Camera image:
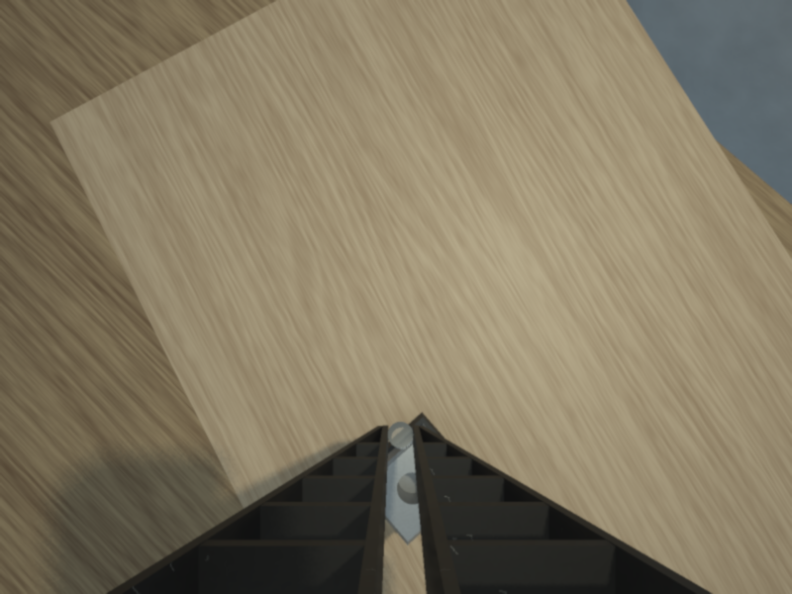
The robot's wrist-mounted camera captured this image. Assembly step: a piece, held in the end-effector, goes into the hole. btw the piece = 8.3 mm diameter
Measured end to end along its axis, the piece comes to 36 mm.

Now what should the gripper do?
Tilt the piece's rear end 11° down in the image, pivoting on its tip. Move the piece 4.1 mm right and 19.6 mm down in the image. Then guide it straight in.

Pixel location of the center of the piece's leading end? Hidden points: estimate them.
[401, 438]

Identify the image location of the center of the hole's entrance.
[412, 488]

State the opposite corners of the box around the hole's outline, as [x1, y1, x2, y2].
[396, 472, 428, 504]

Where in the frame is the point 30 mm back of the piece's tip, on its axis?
[400, 435]

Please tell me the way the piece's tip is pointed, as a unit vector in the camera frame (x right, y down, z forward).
[0.02, 0.29, 0.96]

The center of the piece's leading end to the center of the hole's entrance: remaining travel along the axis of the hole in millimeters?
Unclear from nearly end-on: probably 0 to 17 mm. A look from the side would help.

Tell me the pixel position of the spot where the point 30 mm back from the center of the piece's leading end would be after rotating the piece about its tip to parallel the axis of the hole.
[400, 453]

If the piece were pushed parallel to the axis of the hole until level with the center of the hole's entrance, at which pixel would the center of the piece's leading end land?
[402, 437]
